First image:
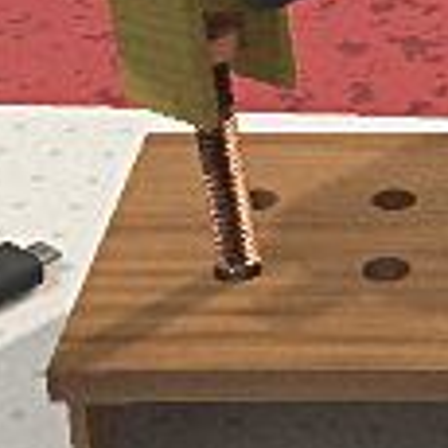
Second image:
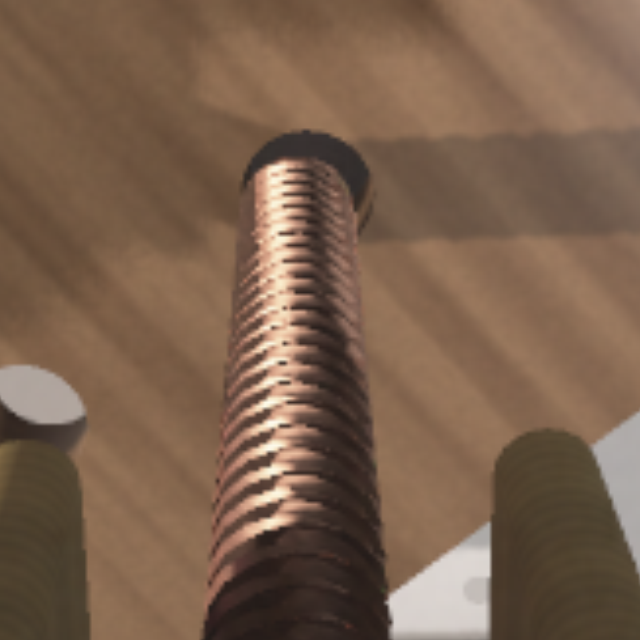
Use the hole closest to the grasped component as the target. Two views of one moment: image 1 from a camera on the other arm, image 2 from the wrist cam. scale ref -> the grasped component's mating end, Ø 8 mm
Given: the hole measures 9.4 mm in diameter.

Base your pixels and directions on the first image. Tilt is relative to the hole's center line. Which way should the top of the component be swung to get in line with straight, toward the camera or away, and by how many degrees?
Toward the camera, 2°
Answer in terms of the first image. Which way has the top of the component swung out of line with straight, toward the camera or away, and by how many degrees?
Away from the camera, 2°
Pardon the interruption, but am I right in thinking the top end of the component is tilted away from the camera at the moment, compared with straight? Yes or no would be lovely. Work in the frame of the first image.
Yes
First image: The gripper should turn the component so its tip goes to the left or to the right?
So the tip goes to the left.
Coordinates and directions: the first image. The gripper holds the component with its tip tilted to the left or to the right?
The tip is tilted to the right.
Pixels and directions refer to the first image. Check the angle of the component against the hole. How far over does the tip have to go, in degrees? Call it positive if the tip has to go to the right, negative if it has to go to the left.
-5°
